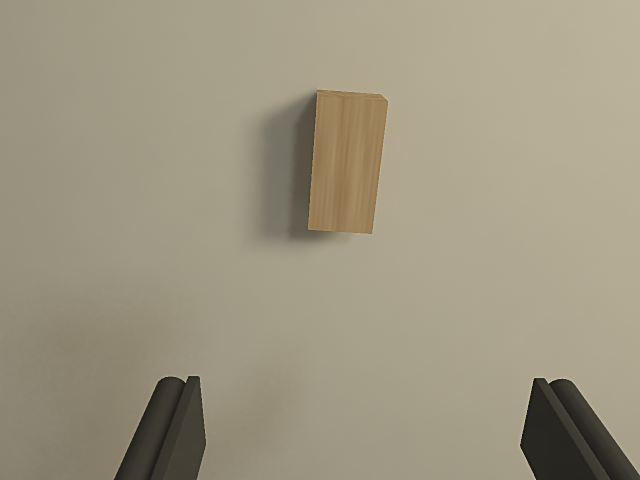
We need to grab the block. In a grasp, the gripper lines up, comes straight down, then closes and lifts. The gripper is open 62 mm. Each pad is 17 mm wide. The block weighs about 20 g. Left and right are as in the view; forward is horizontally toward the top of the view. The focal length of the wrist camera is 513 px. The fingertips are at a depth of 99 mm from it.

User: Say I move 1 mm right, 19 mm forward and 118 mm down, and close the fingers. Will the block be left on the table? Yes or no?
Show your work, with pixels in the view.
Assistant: Open fingertips: (264, 163) and (422, 165)
Their height above the table: 26 mm
Way in: clear.
Between the pads: nothing. They close 3 mm short of it.
Answer: Yes
